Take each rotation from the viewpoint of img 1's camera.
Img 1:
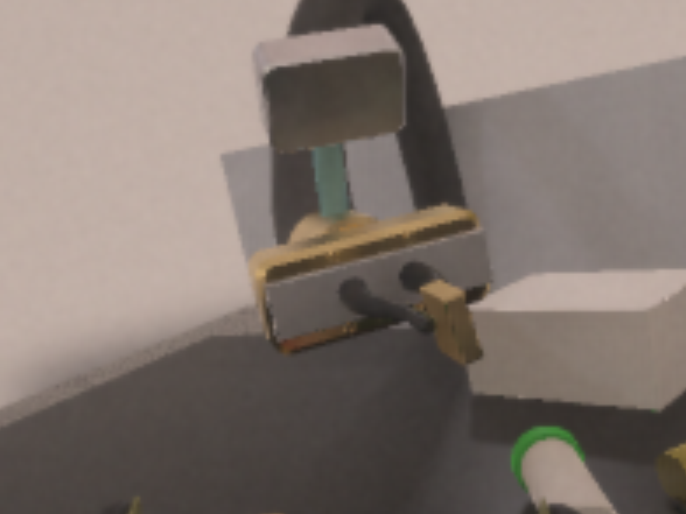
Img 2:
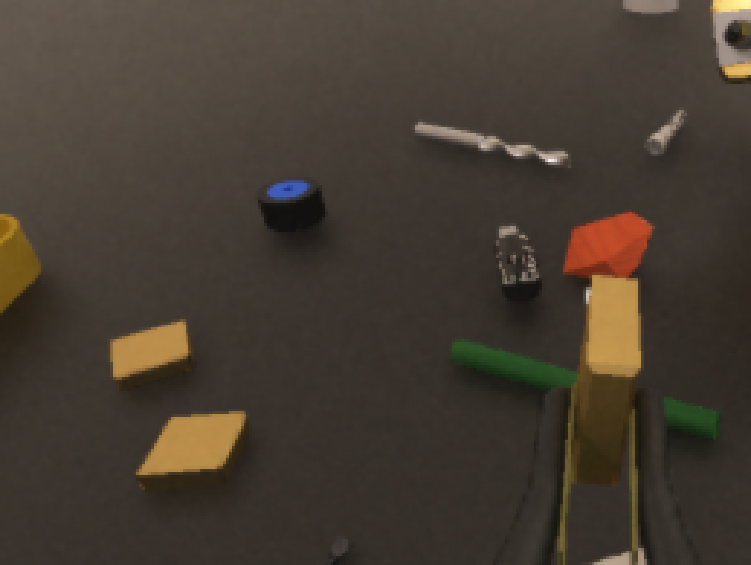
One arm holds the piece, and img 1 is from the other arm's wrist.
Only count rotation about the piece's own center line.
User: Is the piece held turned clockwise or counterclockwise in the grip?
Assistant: counterclockwise
